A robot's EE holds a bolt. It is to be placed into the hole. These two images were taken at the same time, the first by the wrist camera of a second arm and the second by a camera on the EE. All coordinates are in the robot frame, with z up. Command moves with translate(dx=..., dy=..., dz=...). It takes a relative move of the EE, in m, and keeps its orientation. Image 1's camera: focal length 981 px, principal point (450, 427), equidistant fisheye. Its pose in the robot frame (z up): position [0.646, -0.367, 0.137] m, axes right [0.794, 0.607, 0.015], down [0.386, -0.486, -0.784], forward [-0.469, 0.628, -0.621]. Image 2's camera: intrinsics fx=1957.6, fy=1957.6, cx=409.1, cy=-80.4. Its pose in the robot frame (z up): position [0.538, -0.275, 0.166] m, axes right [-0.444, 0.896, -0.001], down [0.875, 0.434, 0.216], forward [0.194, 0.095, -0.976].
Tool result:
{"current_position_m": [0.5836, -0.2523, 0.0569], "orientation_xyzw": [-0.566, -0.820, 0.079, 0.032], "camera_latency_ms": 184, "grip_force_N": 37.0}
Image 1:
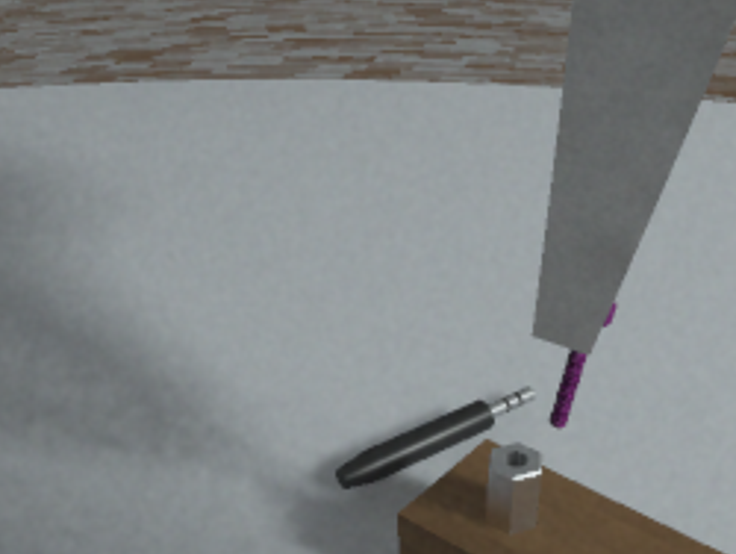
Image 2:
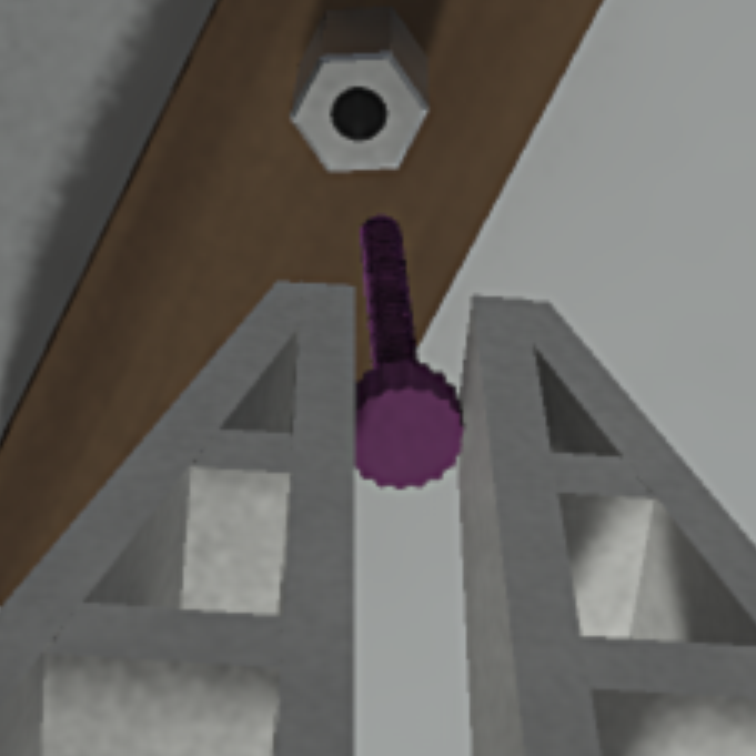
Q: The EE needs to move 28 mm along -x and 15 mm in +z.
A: translate(dx=-0.0280, dy=0.0000, dz=0.0150)
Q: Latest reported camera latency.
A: 184 ms
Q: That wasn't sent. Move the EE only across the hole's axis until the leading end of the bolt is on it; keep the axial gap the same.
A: translate(dx=-0.0048, dy=-0.0042, dz=0.0000)
